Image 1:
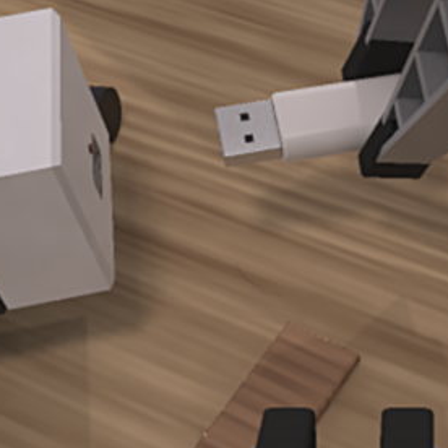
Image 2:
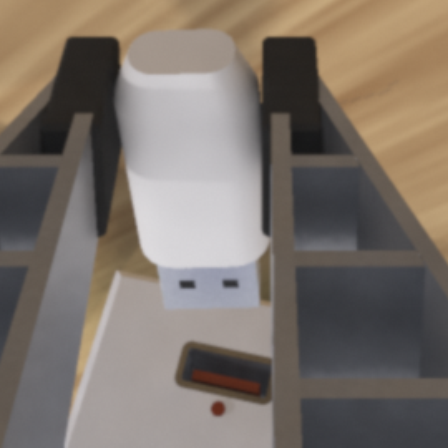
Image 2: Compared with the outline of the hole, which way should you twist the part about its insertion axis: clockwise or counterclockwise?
Twist it clockwise.

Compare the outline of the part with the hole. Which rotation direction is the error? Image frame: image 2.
Counterclockwise

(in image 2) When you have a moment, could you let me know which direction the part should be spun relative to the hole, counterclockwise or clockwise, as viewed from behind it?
Clockwise

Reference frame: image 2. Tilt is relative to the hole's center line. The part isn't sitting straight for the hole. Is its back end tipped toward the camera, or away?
Away

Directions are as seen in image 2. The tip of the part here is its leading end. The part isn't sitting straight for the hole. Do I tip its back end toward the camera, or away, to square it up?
Toward

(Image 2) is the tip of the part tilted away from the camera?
no

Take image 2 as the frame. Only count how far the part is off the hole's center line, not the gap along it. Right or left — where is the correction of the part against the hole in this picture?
Right

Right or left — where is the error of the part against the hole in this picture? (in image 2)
Left

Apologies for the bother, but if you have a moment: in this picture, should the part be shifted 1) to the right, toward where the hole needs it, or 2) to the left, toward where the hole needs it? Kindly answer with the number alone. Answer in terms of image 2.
1
